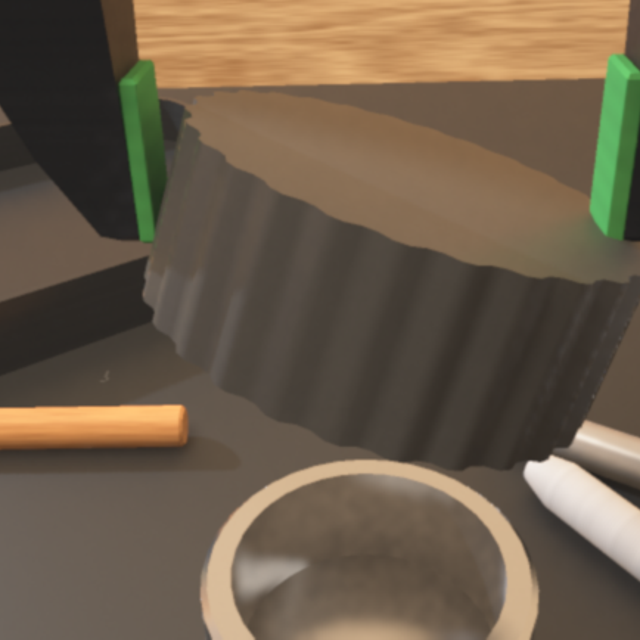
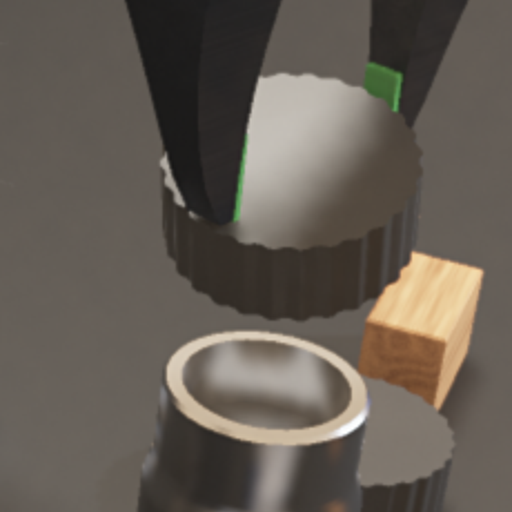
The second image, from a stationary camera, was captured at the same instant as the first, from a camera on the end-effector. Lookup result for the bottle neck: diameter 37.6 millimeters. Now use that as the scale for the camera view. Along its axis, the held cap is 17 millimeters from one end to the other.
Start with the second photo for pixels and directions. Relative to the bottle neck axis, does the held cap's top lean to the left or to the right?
Left
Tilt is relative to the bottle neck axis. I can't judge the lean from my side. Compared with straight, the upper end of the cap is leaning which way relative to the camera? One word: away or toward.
toward
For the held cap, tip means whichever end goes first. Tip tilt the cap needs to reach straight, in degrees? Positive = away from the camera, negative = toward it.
-18°
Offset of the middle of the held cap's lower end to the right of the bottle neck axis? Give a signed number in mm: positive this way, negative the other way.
0
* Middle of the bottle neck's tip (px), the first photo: (367, 565)
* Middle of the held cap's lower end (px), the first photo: (366, 328)
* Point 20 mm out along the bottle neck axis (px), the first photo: (366, 420)
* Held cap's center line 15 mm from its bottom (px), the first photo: (415, 186)
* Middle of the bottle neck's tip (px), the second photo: (266, 382)
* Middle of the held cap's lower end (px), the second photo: (289, 229)
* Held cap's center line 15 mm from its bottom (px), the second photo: (291, 164)
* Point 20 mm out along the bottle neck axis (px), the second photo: (281, 285)
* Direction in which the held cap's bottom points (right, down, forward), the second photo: [0.02, 0.71, 0.70]
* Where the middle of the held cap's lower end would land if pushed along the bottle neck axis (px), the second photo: (266, 382)
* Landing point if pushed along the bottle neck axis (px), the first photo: (367, 565)
